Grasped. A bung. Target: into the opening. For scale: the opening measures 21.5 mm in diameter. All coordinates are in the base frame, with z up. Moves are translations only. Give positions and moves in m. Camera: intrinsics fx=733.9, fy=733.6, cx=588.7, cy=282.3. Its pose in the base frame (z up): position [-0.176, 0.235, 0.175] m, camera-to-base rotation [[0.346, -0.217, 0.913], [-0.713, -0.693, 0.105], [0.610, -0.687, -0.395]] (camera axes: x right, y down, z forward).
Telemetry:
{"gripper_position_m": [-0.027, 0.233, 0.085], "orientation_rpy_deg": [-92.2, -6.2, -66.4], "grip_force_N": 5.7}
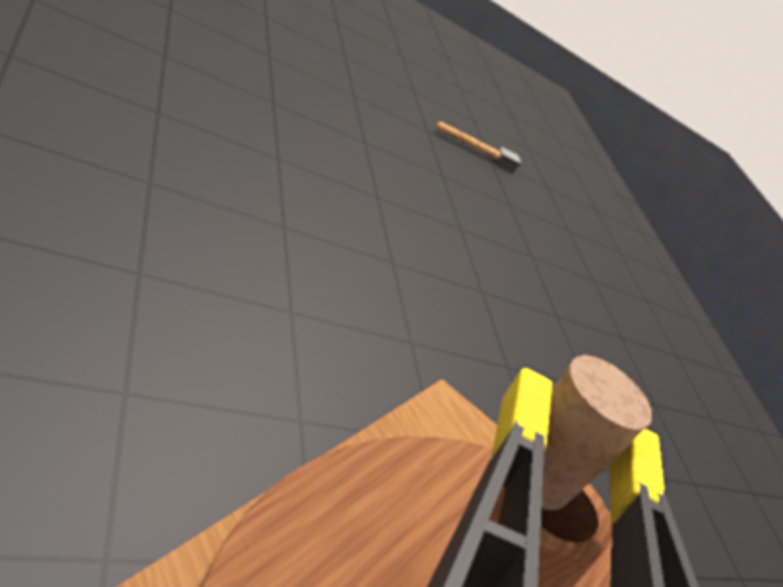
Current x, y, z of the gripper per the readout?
[-0.027, 0.233, 0.085]
